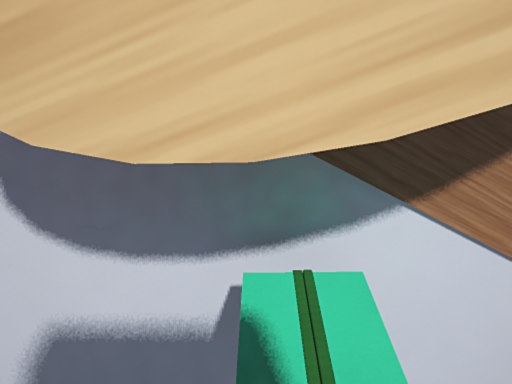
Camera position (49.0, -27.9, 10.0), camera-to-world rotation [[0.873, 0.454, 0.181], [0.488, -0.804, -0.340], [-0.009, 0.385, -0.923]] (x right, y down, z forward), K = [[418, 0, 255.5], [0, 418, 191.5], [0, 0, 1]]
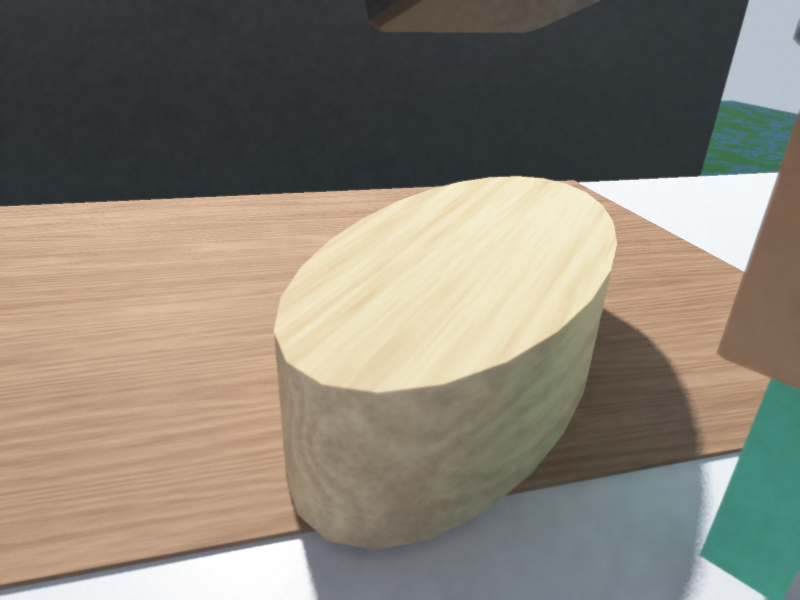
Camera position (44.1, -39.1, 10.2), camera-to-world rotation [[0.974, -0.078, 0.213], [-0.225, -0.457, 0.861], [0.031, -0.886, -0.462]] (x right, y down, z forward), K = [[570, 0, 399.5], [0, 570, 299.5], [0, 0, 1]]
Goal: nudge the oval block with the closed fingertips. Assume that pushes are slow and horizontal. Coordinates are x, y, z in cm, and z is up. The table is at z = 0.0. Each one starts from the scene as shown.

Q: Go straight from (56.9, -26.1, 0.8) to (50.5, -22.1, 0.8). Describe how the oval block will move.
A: It slides, and turns counterclockwise by about 30° (seen from above).

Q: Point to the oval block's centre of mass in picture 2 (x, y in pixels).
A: (469, 303)

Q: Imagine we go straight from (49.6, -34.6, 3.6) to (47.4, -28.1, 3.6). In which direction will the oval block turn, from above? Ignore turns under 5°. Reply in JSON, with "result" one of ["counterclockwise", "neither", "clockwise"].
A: {"result": "clockwise"}

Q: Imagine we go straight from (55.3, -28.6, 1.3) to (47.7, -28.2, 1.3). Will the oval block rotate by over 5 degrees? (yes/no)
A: yes
